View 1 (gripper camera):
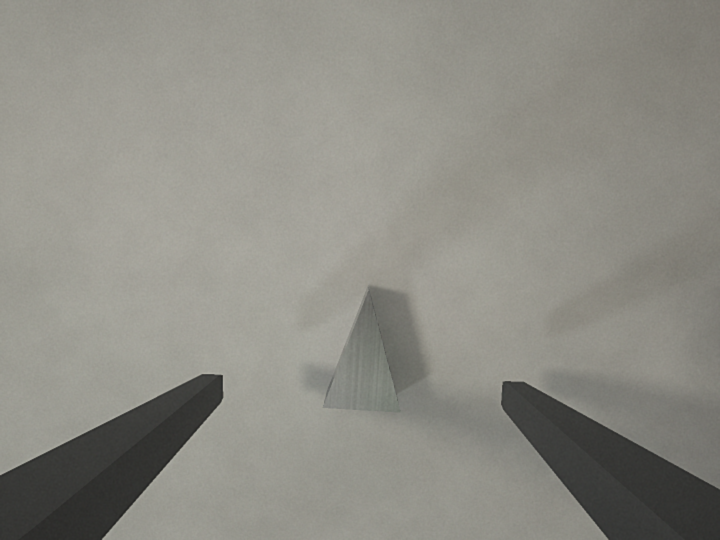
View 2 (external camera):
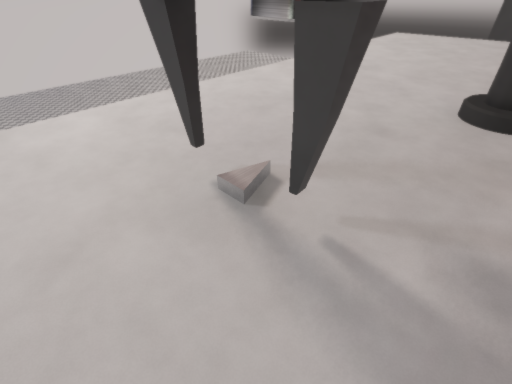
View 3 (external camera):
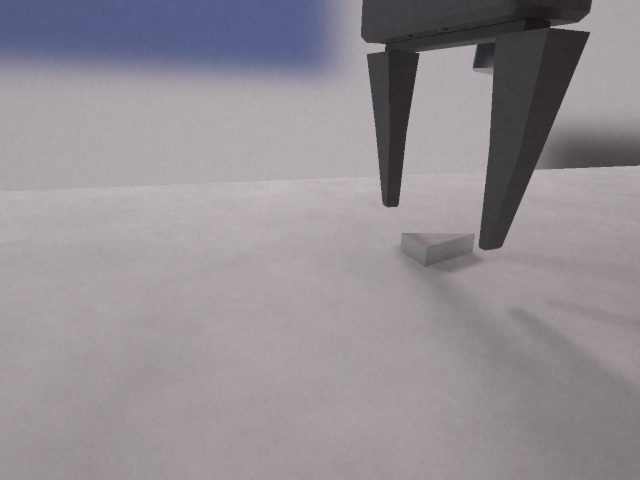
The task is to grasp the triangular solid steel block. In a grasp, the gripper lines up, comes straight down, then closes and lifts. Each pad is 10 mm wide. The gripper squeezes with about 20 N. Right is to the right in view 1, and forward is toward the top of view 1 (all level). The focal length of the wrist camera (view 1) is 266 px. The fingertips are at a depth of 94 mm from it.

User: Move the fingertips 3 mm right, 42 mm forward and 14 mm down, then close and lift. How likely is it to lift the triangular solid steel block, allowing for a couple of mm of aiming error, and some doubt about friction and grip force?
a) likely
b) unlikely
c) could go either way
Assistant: b

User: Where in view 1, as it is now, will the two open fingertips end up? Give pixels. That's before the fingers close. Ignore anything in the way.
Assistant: (245, 265) and (496, 269)

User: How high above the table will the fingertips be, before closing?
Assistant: 8 mm

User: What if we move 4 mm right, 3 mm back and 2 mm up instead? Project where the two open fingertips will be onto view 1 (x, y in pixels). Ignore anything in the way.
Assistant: (232, 395) and (515, 402)

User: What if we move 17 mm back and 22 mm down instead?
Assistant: (250, 398) and (474, 403)

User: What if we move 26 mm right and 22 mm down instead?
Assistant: (307, 361) and (536, 366)

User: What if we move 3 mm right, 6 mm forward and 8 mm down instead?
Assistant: (240, 360) and (498, 366)

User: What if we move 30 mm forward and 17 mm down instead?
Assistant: (242, 294) and (483, 299)

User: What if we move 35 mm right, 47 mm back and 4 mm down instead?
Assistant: (323, 498) and (583, 505)
